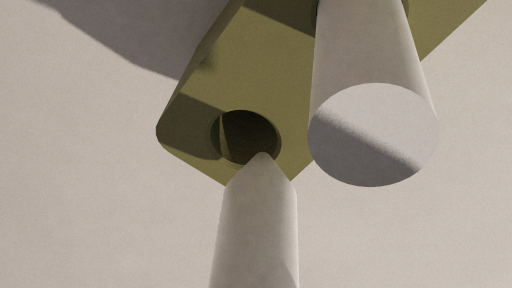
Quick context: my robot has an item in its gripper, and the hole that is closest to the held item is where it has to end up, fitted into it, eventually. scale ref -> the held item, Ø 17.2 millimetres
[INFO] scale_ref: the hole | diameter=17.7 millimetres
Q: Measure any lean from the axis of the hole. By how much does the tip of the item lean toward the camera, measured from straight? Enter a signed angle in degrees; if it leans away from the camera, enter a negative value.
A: -3°
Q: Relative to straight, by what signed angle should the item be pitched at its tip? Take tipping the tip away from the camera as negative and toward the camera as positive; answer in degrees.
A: +3°
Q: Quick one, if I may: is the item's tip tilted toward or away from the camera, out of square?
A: Away
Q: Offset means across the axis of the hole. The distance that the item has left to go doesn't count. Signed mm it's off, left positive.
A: -5.9 mm
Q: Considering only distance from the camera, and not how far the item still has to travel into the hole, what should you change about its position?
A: Move it closer to the camera
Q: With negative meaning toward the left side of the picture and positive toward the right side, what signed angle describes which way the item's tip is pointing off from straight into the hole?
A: -4°
